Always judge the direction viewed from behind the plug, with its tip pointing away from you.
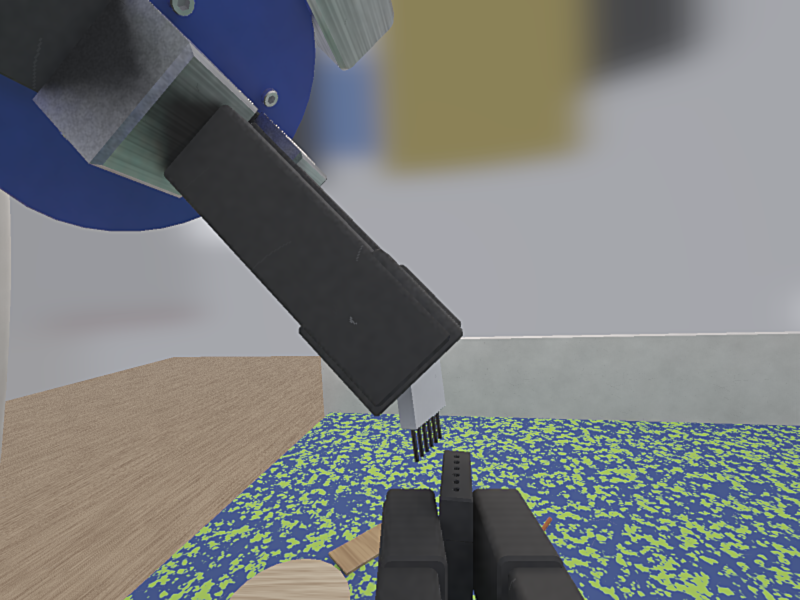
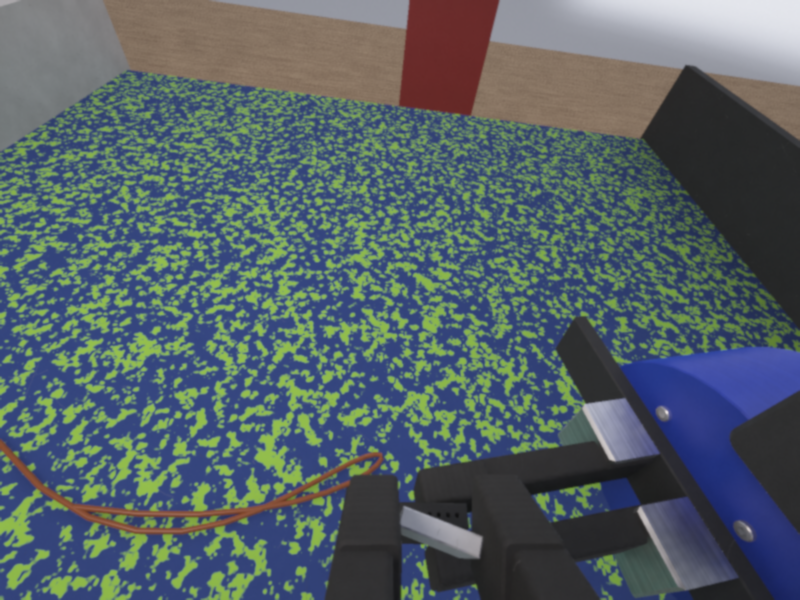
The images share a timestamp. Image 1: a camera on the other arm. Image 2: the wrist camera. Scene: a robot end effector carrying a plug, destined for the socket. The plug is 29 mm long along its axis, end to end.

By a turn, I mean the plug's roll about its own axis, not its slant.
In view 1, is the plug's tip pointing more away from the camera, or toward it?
Away

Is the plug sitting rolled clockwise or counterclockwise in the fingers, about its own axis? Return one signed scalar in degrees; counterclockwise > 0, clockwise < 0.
-19
